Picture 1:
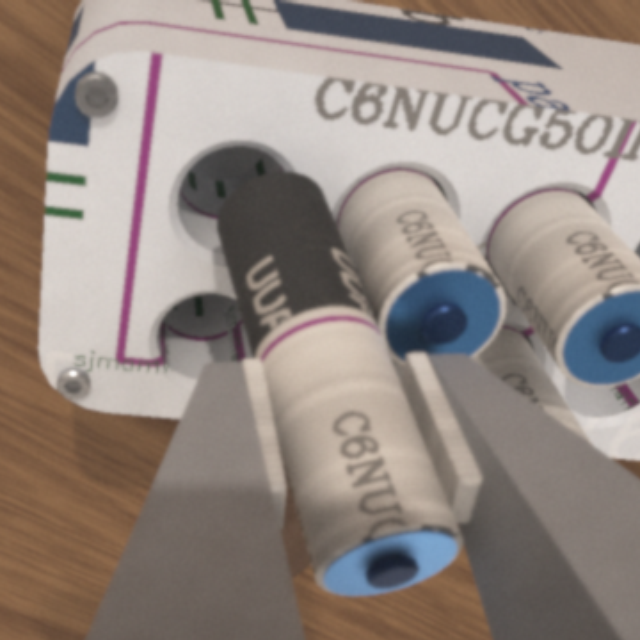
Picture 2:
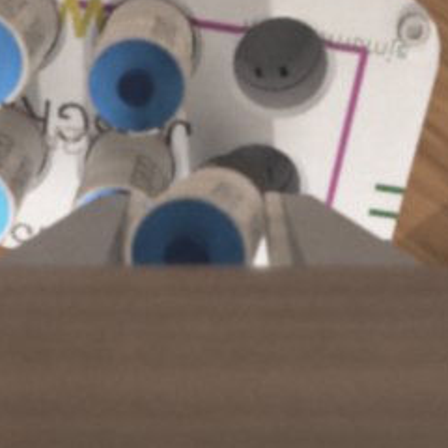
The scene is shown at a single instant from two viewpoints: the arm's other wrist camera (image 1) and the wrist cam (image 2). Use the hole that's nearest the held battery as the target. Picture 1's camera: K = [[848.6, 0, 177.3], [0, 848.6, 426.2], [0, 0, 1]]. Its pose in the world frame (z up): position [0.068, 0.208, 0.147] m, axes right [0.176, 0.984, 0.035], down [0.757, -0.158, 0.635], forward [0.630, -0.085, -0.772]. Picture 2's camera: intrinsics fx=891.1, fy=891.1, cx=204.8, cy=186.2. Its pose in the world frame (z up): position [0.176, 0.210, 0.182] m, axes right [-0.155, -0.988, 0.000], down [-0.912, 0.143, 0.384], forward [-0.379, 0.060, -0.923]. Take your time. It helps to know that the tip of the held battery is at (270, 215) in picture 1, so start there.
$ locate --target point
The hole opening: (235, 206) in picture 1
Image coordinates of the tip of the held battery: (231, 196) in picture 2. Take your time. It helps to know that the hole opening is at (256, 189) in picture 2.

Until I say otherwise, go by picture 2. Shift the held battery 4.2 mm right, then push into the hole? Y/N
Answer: No. Swing the held battery's tail end 5° right and 16° away from the camera, pivoting on its tip. Then make that move, and push it straight in.
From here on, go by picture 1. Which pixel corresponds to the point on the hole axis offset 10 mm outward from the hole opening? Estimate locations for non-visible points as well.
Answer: (243, 242)
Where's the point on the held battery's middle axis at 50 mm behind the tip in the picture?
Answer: (390, 566)
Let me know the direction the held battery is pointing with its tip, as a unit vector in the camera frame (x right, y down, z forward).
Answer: [-0.16, -0.81, 0.57]
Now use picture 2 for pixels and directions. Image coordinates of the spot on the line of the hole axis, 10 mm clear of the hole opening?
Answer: (259, 213)
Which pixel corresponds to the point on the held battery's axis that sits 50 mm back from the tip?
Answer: (187, 255)
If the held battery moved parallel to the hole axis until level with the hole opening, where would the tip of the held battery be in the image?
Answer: (231, 189)
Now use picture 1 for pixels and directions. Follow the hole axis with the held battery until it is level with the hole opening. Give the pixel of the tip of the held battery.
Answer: (268, 205)
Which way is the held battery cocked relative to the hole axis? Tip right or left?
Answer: Left
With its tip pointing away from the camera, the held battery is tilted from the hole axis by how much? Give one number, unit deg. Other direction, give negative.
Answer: -17
